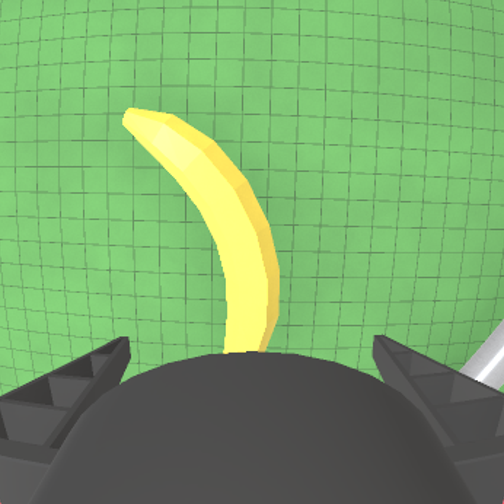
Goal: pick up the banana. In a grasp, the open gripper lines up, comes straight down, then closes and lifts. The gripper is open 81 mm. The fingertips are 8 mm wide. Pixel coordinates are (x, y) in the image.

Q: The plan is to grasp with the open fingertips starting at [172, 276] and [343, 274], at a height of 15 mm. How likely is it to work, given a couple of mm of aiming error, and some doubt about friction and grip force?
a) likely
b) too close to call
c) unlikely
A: b
